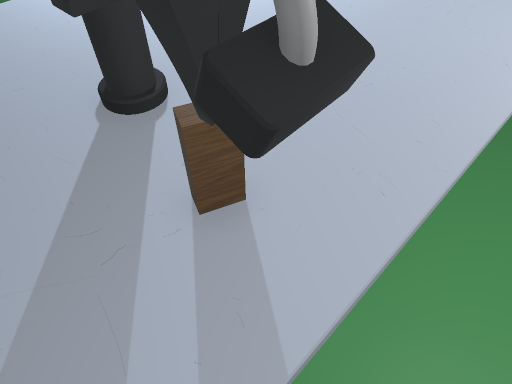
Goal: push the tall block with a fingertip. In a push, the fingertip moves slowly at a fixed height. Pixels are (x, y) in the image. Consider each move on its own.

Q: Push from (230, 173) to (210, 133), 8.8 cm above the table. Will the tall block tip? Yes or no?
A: Yes

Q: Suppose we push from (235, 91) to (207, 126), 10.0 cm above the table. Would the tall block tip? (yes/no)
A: yes
